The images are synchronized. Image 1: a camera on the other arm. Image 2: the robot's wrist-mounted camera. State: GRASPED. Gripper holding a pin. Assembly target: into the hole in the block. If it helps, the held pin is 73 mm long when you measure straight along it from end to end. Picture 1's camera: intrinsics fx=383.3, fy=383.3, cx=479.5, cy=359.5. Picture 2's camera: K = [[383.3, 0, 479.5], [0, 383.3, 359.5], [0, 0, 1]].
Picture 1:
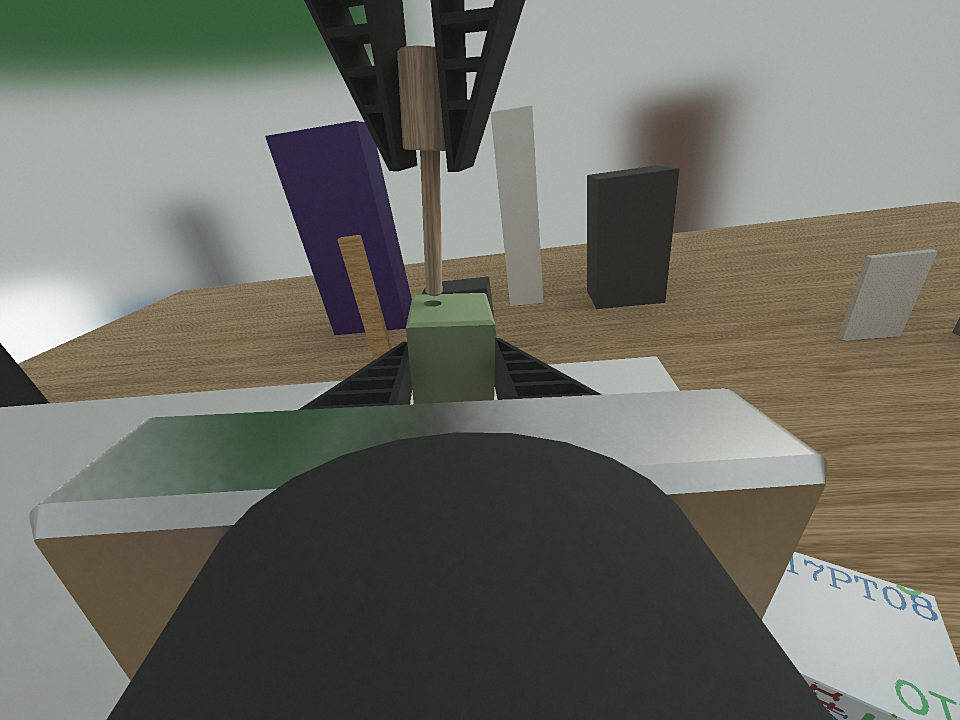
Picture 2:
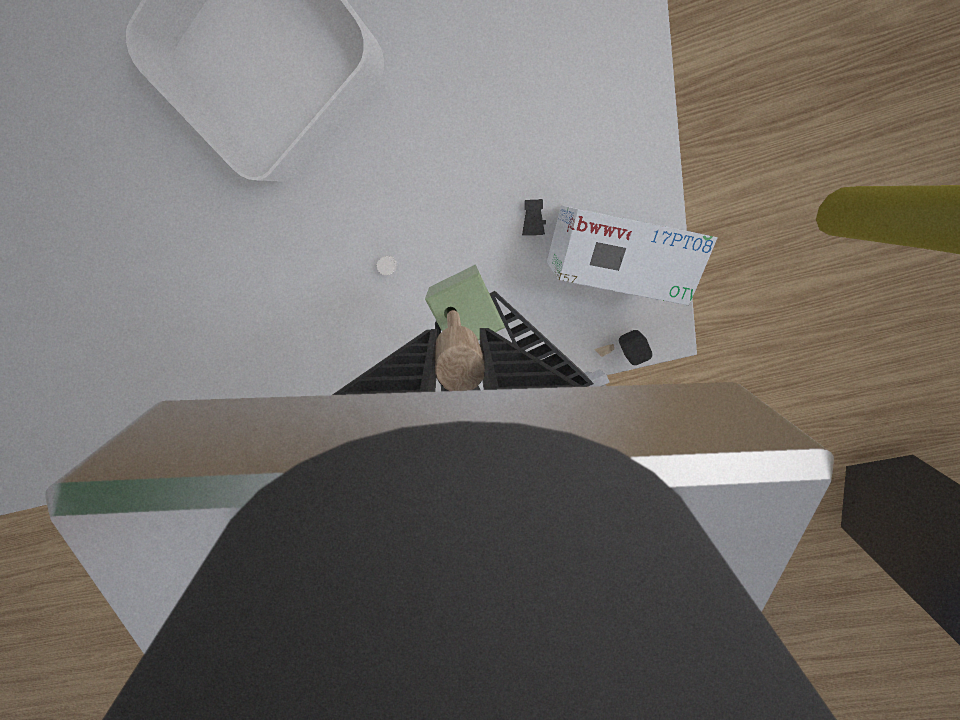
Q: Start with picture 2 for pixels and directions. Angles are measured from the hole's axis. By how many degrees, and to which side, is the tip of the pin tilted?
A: 2° to the left

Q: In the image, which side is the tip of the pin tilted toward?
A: Left

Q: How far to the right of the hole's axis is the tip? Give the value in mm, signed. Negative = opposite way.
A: 1.2

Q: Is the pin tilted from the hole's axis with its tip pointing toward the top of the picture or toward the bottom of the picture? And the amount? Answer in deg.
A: 0°

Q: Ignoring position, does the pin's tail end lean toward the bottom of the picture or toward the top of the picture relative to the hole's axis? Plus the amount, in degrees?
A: 0°
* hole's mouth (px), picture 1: (432, 303)
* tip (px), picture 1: (434, 294)
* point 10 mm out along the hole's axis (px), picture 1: (430, 277)
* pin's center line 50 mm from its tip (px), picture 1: (429, 142)
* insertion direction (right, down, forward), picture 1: [0.00, 0.88, 0.47]
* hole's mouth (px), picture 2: (450, 313)
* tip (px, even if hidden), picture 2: (453, 316)
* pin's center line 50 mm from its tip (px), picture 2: (457, 348)
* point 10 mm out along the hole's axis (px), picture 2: (450, 318)
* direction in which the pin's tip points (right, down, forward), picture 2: [-0.10, -0.35, 0.93]
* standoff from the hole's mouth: 3.9 mm
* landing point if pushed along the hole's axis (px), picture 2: (453, 314)
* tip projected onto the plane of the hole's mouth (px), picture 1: (434, 304)

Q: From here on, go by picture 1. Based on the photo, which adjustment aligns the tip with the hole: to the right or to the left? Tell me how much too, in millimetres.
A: left, 0.9 mm
